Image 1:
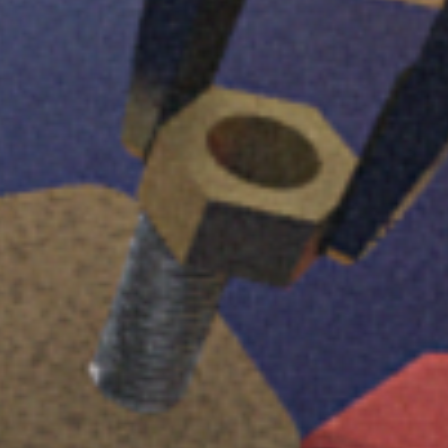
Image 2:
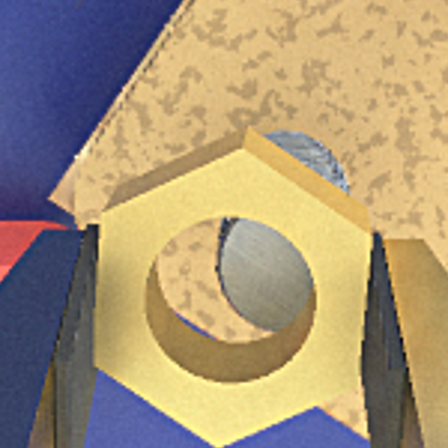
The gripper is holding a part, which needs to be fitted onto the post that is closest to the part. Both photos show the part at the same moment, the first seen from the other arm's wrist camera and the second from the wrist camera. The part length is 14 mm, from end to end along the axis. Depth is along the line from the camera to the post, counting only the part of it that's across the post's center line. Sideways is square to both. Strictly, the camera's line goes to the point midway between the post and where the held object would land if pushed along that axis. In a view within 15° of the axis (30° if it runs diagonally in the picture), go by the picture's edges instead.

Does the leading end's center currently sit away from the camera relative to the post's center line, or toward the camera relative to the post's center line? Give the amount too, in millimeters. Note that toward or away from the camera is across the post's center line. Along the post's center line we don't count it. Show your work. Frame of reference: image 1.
Image 1: leading end at [234, 219], post at [199, 204]
Image 2: leading end at [236, 265], post at [290, 266]
Let g be the gap along the axis, d the offset away from image 1's camera, and s the offset to the right in image 1
s ≈ 5.4 mm
In image 1 it looks -0.6 mm out along the axis: 0.78 g + 0.63 d - 0.01 s = -0.6
In image 2 it looks -0.4 mm out along the axis: 0.25 g + 0.95 d + 0.17 s = -0.4
Solving: g = 0.5 mm, d = -1.5 mm
So: 1.5 mm toward
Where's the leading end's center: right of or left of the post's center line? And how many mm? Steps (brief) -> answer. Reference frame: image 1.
Leading end at [234, 219], post at [199, 204]
Gap along the axis ≈ 0.5 mm
Pushed straight on, it lands at [233, 222]
Its miss has a component of 38.1 px right
Scale that way ≈ 7.0 px/mm
Offset = 38.1 / 7.0 = 5.4 mm
So: 5.4 mm right
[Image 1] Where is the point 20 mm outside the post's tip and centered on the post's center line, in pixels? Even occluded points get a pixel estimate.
[236, 99]
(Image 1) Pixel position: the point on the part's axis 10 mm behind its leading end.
[255, 169]
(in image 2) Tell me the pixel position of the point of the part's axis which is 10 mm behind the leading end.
[231, 291]
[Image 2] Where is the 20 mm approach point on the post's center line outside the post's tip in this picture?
[294, 319]
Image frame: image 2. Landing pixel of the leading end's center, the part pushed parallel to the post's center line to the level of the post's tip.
[236, 264]
